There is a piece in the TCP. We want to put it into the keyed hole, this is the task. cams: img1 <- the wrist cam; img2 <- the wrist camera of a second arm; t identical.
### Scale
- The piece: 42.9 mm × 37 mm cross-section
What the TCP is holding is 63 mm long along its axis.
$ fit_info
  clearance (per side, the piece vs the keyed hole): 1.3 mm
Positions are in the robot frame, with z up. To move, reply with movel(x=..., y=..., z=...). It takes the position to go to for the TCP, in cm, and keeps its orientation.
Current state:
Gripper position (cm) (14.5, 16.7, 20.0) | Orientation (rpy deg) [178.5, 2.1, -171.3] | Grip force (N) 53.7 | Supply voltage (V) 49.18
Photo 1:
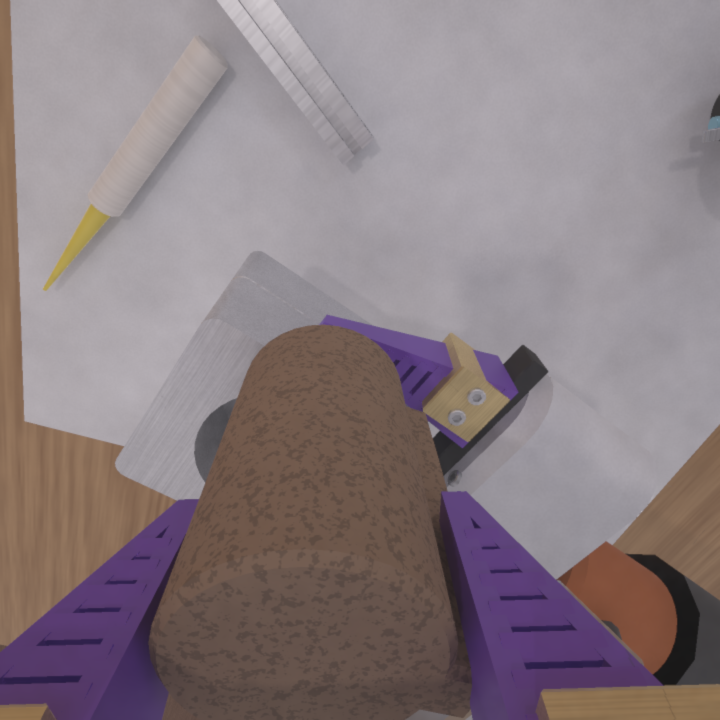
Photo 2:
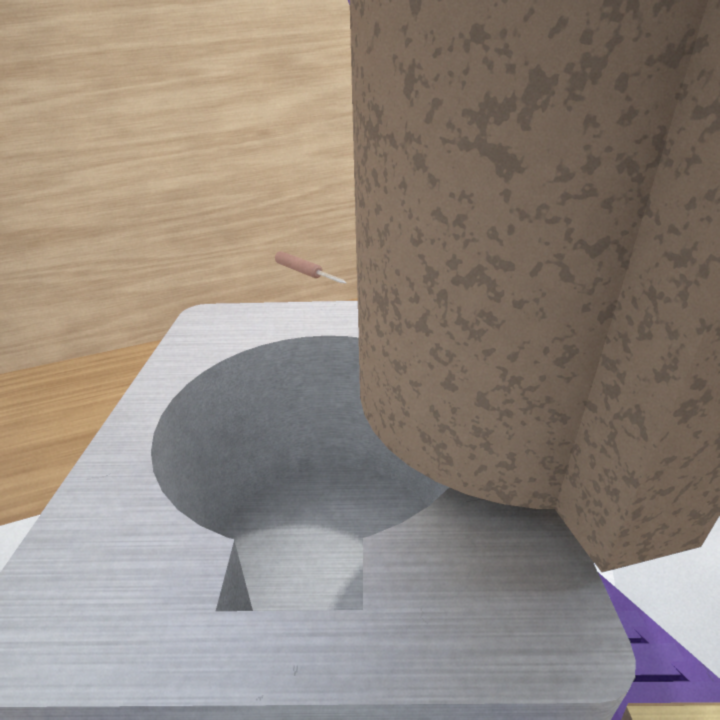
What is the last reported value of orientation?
[178.5, 2.1, -171.3]
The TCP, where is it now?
(14.5, 16.7, 20.0)
